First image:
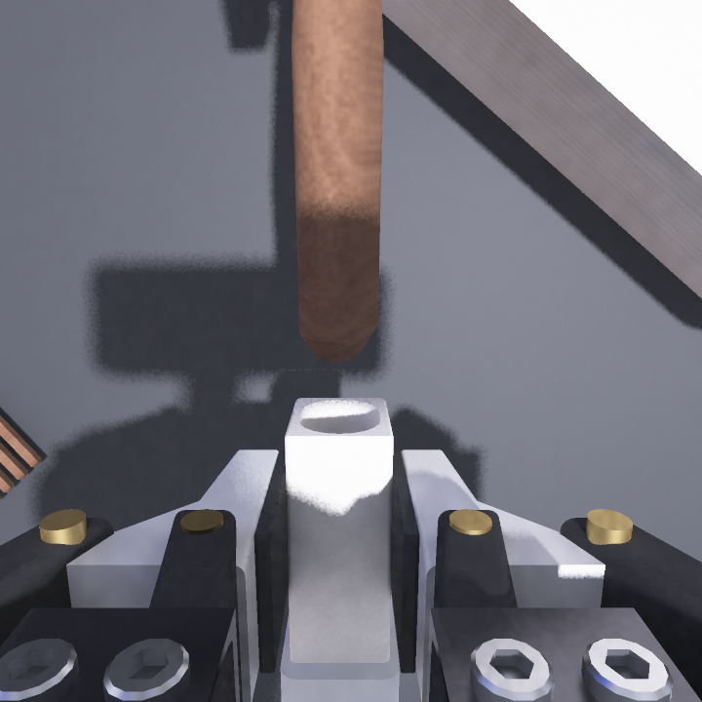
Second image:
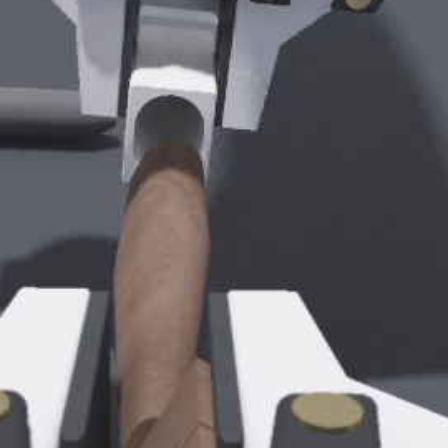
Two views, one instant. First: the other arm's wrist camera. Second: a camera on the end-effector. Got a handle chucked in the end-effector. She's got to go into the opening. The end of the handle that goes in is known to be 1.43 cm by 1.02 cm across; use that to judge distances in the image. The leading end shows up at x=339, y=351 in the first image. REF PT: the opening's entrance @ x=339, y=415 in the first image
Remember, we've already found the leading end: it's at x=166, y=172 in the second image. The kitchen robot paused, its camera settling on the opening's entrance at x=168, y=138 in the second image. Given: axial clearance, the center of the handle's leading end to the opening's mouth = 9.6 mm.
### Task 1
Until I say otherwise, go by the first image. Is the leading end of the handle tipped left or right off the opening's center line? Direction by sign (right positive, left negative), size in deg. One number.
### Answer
0.0

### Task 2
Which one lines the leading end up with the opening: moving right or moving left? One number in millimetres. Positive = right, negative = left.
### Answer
0.0

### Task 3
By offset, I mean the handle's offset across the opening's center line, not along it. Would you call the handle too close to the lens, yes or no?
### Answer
No

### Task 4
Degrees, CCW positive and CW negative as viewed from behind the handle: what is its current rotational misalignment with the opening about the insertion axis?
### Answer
-24.0°

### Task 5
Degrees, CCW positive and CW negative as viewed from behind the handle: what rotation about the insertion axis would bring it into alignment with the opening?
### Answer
24.0°

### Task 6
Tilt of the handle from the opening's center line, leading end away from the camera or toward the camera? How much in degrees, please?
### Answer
8.6° away

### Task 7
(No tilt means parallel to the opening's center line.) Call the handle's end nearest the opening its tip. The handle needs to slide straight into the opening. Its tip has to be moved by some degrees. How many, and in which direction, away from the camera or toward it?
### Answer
8.6 degrees, toward the camera.

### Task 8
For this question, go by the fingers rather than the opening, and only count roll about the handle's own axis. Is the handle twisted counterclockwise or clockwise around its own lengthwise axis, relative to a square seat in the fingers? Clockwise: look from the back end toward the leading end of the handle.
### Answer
Clockwise

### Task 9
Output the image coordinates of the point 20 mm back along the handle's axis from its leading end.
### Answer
x=339, y=220

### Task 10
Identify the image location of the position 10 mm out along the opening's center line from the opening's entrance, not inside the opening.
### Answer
x=339, y=352

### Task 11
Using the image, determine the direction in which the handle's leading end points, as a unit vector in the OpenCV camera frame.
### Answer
[0.00, 0.94, 0.35]

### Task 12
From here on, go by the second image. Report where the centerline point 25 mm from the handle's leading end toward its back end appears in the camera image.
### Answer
x=163, y=221

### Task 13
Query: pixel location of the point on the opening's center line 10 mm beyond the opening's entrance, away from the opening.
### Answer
x=167, y=161

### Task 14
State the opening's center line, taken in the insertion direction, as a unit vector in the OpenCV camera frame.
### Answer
[0.00, -0.39, 0.92]

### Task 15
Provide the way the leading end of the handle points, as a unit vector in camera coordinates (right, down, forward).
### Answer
[-0.01, -0.25, 0.97]

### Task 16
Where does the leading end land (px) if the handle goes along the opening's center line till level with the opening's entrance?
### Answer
x=167, y=149

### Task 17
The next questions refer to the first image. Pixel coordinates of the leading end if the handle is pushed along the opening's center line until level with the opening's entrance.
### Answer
x=339, y=410

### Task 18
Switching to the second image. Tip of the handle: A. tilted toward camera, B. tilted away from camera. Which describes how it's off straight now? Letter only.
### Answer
B
